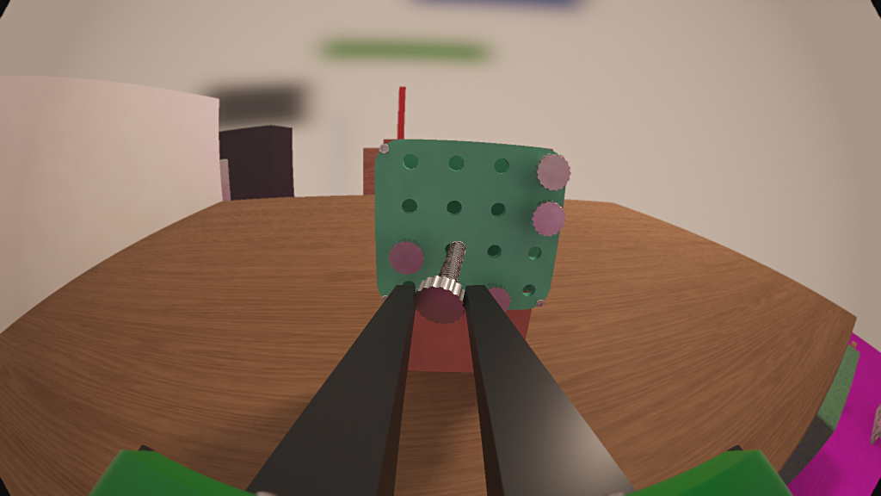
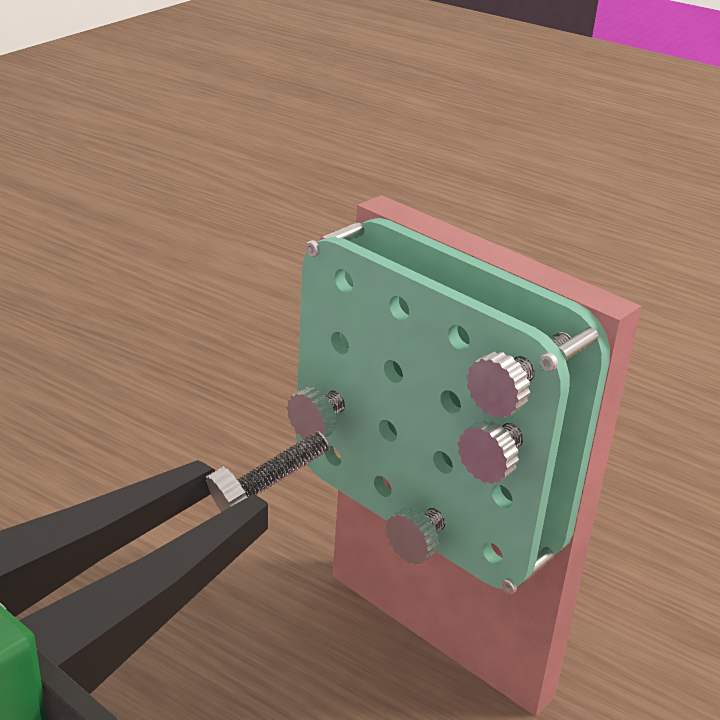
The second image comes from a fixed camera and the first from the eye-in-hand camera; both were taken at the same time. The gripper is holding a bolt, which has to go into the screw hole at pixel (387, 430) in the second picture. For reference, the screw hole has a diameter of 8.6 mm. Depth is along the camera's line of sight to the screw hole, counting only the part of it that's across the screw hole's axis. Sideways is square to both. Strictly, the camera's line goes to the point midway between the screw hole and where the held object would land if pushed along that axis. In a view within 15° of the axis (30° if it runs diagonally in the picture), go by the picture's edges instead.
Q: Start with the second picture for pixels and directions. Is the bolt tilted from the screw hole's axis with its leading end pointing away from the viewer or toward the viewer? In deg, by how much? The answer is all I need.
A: 19.8° toward
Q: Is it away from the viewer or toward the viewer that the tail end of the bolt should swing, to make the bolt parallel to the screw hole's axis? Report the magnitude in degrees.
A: 19.8° toward
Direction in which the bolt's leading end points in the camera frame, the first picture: [0.22, -0.55, 0.81]
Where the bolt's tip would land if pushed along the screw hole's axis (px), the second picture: [392, 400]
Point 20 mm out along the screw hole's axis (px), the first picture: [453, 263]
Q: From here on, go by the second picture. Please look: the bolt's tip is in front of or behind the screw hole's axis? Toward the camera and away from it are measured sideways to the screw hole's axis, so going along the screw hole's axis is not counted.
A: In front
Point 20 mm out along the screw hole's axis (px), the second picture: [349, 454]
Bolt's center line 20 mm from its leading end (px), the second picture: [272, 471]
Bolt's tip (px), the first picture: [458, 247]
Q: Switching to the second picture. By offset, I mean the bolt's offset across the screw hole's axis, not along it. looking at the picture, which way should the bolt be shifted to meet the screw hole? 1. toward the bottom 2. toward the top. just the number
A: 1
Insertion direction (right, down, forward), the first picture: [0.00, -0.33, 0.95]
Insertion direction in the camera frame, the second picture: [0.67, -0.36, 0.65]
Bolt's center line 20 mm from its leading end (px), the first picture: [449, 274]
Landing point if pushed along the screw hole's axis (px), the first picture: [454, 227]
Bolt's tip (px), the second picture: [323, 440]
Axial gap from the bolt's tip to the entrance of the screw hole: 35 mm
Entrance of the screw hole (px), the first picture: [452, 250]
